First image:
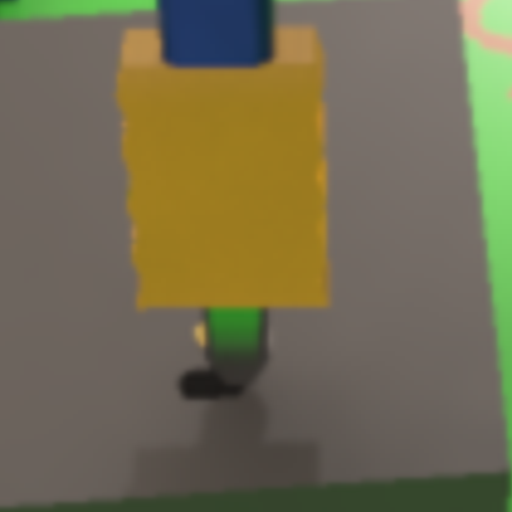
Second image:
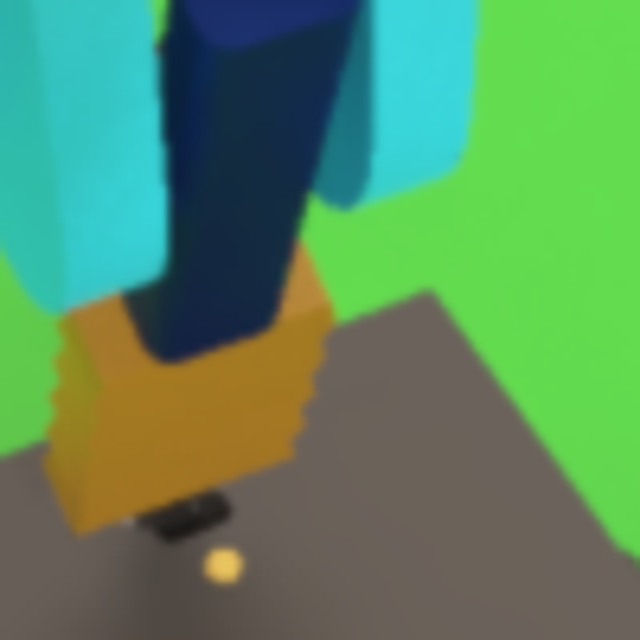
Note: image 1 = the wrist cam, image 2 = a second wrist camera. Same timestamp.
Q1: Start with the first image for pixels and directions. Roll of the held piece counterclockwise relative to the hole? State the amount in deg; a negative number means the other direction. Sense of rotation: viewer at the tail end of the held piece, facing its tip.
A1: -3
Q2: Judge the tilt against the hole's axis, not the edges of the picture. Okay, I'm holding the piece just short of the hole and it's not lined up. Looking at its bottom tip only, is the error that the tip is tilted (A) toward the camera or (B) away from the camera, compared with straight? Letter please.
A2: A
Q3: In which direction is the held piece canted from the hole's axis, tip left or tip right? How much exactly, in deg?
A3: 4° left
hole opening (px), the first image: [212, 383]
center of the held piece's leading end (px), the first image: [239, 378]
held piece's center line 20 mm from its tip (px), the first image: [225, 149]
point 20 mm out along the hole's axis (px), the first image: [184, 219]
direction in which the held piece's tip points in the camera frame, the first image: [0.01, 0.73, 0.68]
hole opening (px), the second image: [191, 516]
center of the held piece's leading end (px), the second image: [157, 515]
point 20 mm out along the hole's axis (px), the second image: [187, 281]
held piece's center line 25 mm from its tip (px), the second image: [195, 330]
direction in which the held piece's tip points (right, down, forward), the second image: [-0.14, 0.25, 0.96]
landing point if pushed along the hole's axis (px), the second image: [157, 525]
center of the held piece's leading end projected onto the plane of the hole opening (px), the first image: [240, 385]
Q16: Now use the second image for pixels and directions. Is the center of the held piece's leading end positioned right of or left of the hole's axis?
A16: left
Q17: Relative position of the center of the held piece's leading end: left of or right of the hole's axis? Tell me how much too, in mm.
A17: 2 mm left
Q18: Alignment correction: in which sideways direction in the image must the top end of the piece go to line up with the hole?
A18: Left
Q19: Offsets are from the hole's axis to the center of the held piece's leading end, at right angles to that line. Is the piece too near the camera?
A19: Yes
